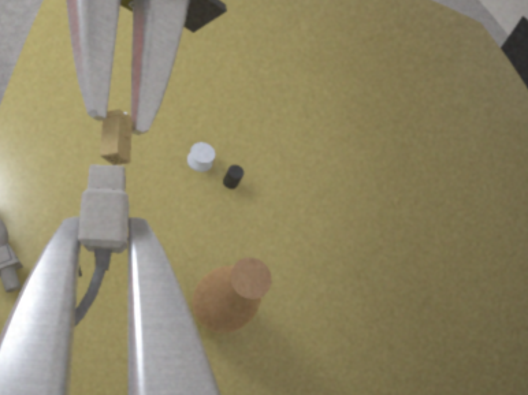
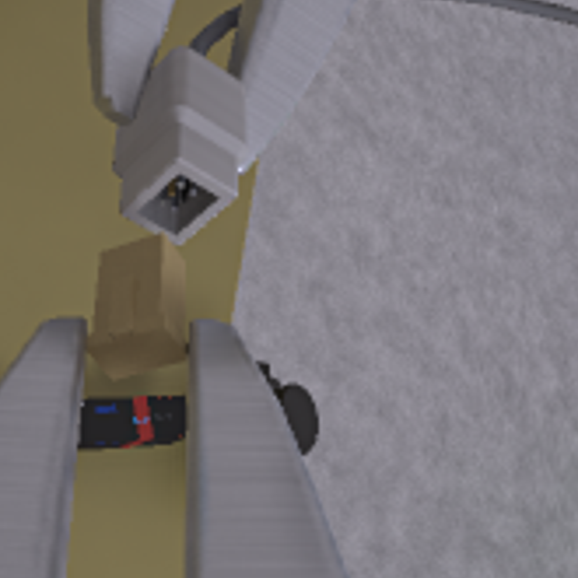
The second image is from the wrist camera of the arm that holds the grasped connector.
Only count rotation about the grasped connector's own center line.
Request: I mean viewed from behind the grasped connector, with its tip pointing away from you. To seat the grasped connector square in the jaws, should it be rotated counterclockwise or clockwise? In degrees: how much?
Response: clockwise, 26°
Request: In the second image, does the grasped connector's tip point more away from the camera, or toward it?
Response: away
